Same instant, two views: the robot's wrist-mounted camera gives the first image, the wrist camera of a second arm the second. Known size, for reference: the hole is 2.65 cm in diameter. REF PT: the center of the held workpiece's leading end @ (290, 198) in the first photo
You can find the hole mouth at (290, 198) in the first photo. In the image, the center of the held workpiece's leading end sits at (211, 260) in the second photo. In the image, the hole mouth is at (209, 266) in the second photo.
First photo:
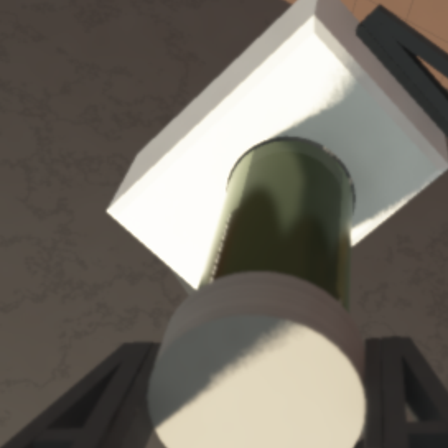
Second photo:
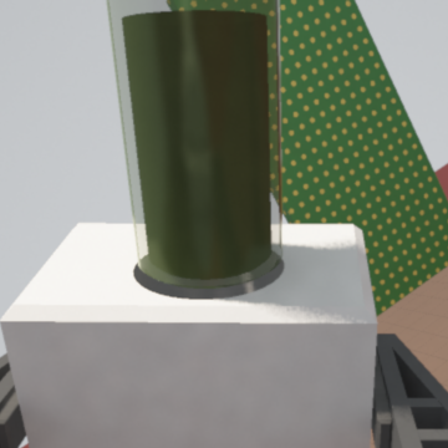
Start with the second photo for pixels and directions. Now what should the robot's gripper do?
It's lined up and straight, so slide it straight in.
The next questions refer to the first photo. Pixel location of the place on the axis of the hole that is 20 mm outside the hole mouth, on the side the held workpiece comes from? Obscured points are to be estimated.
(283, 242)
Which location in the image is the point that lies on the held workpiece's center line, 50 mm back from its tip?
(269, 328)
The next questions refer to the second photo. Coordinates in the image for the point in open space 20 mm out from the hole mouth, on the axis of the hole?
(201, 153)
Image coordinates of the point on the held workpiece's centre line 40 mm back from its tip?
(194, 11)
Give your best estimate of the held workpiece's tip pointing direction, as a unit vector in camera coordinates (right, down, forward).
[0.00, 0.87, 0.49]
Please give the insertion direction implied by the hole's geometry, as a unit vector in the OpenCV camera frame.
[0.00, 0.87, 0.49]
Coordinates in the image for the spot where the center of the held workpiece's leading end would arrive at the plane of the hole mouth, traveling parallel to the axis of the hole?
(211, 265)
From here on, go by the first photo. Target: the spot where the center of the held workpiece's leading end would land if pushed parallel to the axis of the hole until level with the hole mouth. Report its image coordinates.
(290, 196)
